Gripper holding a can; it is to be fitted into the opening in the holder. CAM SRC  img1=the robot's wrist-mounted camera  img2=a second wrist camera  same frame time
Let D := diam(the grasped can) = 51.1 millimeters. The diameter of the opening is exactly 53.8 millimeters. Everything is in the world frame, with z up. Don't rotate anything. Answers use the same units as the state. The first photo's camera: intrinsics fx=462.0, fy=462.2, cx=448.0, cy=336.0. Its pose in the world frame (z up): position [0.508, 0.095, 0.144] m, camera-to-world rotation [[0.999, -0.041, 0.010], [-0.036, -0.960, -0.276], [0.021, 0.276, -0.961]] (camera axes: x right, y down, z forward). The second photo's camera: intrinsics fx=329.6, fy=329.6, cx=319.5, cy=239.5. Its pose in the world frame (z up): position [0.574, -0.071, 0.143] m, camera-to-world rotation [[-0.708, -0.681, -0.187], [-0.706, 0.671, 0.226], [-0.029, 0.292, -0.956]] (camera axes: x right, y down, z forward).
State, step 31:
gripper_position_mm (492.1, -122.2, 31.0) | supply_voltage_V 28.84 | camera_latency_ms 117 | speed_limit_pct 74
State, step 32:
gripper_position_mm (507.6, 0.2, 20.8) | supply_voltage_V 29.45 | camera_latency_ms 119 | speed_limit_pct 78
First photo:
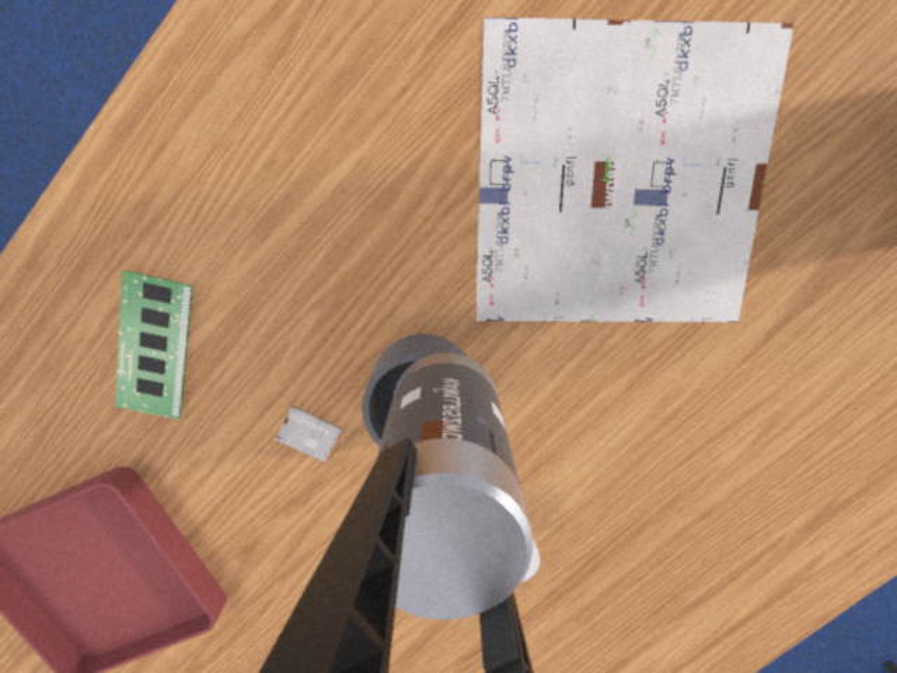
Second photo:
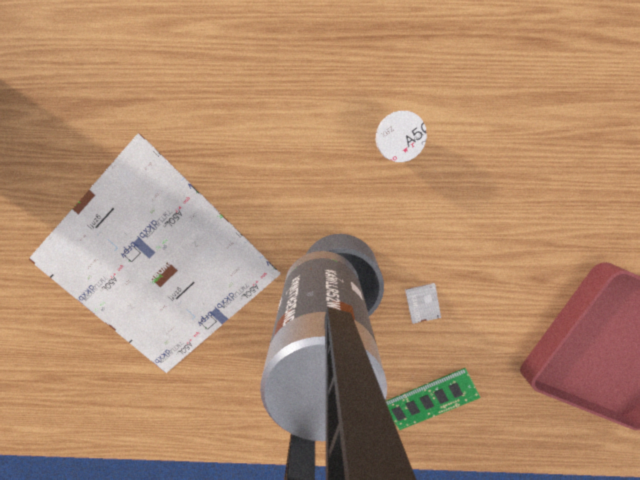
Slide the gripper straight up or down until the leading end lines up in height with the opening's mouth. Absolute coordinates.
(507.6, 0.2, 17.6)
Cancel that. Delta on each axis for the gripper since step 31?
(15.5, 122.4, -10.2)
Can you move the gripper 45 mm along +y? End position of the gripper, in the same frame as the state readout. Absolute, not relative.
(507.6, 45.2, 20.8)
